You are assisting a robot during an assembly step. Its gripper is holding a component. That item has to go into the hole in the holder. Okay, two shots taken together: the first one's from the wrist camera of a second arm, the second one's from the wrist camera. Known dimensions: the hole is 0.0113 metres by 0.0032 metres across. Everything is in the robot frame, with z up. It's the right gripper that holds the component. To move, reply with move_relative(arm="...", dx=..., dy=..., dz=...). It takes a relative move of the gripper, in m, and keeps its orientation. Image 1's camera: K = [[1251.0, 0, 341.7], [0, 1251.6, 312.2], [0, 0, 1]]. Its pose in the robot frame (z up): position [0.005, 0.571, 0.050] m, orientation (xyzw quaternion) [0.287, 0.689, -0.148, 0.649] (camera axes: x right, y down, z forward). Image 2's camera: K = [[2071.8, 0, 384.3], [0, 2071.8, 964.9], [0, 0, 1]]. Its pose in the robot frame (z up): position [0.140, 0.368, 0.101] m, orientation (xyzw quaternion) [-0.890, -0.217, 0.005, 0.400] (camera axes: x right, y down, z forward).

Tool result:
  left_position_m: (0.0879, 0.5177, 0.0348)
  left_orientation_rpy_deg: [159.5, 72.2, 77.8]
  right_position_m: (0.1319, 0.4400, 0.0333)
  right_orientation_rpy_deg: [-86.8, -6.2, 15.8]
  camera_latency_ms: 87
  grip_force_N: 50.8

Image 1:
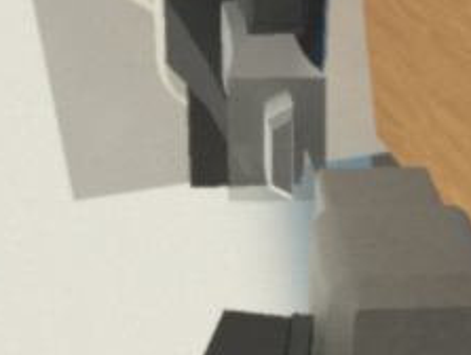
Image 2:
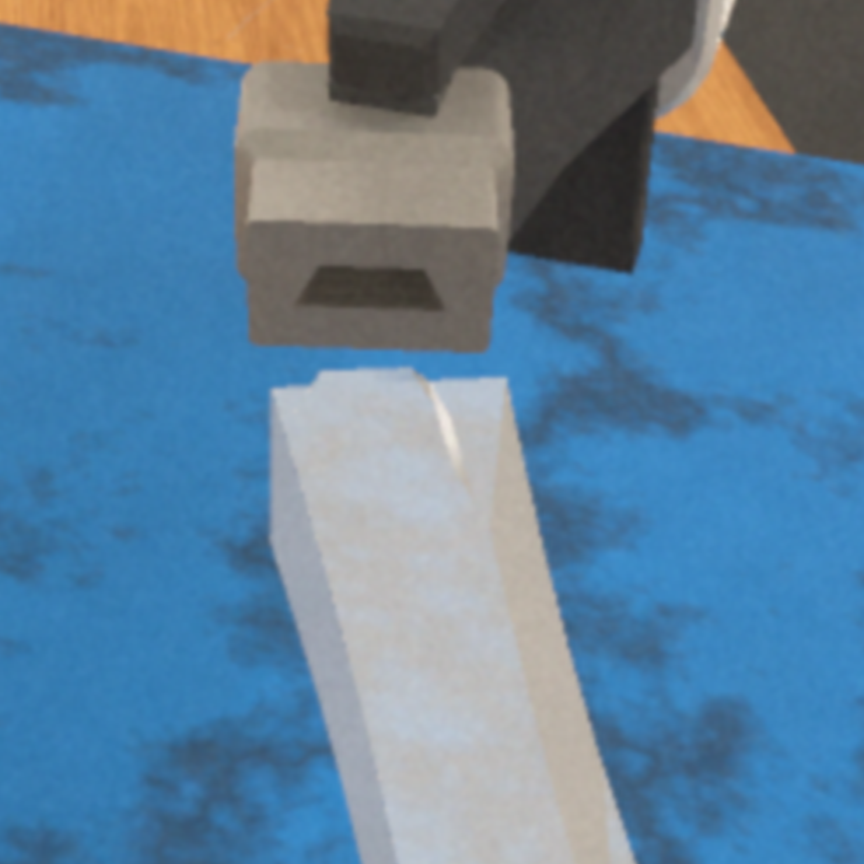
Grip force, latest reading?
50.8 N
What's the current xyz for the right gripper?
(0.1319, 0.4400, 0.0333)
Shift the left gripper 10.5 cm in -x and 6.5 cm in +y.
move_relative(arm="left", dx=-0.1050, dy=0.0650, dz=0.0000)
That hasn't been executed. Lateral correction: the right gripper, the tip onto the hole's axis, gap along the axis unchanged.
move_relative(arm="right", dx=0.0009, dy=0.0008, dz=-0.0058)
